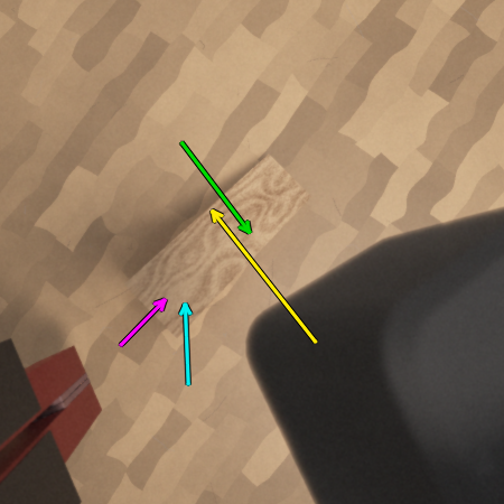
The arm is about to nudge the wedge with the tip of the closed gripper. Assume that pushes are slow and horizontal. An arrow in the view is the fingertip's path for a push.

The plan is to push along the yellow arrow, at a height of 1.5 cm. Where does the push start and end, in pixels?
From (315, 341) to (212, 211)

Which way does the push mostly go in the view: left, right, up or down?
up

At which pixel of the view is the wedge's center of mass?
(206, 256)

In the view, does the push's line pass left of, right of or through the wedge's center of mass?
Right of it

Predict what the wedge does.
It slides, and turns counterclockwise by about 50° (seen from above).
